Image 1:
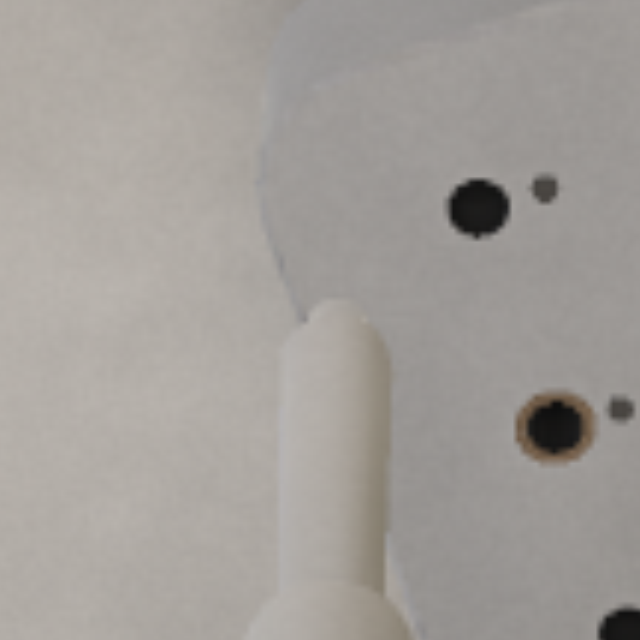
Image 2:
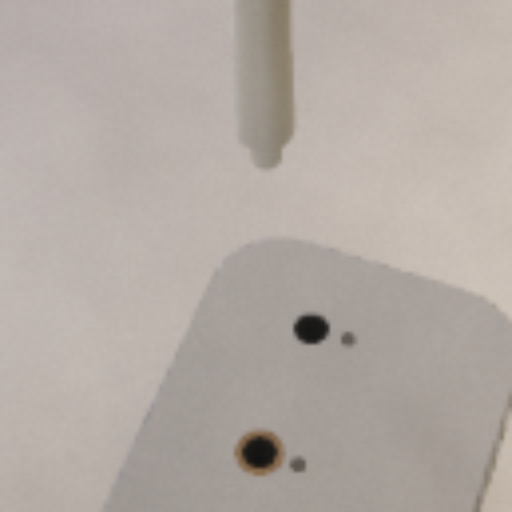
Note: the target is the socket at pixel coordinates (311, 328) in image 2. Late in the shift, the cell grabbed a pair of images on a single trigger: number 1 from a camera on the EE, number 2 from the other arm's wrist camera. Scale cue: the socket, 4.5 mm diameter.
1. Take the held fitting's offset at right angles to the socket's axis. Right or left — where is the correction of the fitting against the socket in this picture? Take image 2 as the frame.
Right

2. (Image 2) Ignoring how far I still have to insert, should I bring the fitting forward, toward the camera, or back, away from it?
I should bring it forward.

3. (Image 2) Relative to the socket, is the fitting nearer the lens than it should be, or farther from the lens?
Farther

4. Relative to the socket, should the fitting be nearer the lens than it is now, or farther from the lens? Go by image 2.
Nearer
